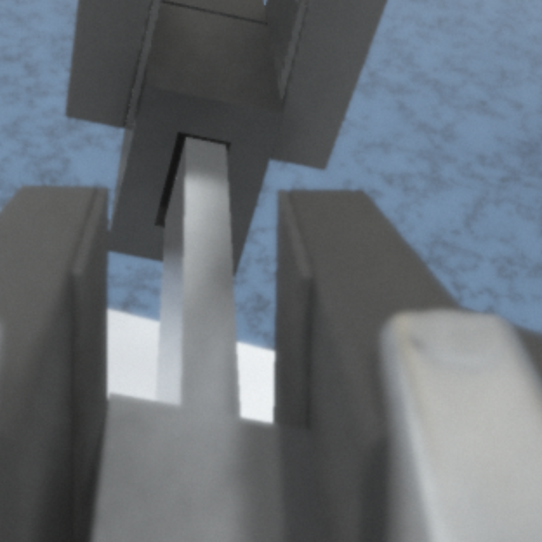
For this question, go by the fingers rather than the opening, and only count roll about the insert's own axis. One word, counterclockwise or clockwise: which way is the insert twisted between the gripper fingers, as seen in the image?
clockwise
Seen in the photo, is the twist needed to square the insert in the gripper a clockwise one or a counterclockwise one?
It's a counterclockwise twist.
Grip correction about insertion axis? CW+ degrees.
-12°
